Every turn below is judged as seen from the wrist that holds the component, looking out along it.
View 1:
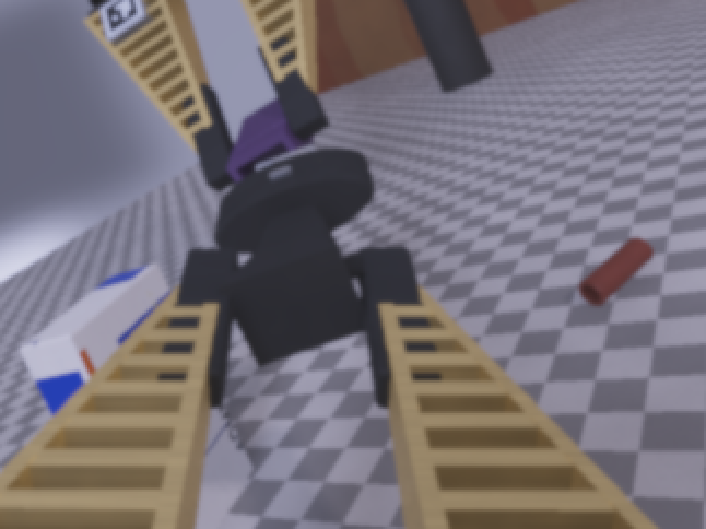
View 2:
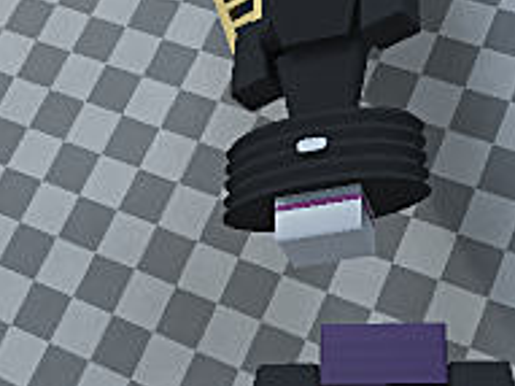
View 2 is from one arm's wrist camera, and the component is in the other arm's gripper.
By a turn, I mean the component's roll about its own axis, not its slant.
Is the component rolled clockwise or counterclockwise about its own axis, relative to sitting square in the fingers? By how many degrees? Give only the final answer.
21.3° counterclockwise
